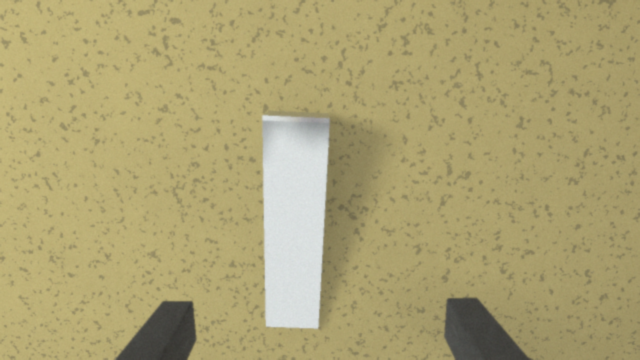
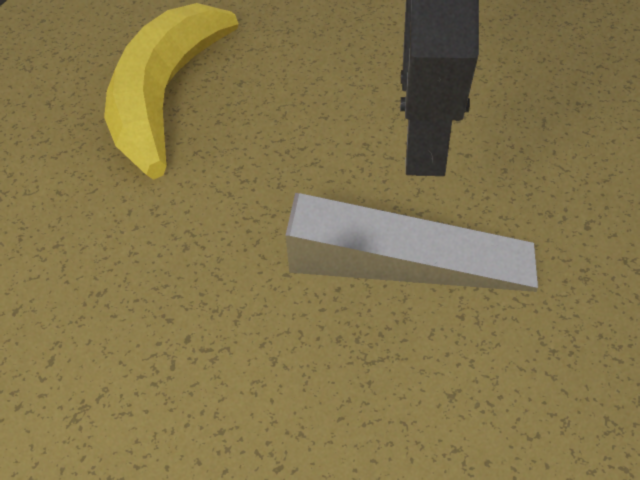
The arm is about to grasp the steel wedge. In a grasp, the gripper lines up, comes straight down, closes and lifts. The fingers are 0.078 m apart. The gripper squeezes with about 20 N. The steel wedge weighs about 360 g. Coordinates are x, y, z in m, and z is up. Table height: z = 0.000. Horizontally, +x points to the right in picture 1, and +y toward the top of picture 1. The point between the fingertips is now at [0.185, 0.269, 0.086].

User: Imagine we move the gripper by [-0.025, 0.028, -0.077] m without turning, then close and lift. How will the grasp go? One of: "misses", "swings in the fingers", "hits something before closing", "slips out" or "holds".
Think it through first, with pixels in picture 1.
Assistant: Open fingertips: [185, 175] and [349, 174]
Their height above the table: 0.008 m
Way in: clear.
The fingers overlap it by 0.013 m from their tips.
Width at the pads: 0.028 m
Once gripped, the pads press on it head-on.
Weight: about 360 g
Center of mass: [295, 201], 0.013 m horizontally from the middle of where it's gripped
The pads can hold that.
Answer: holds
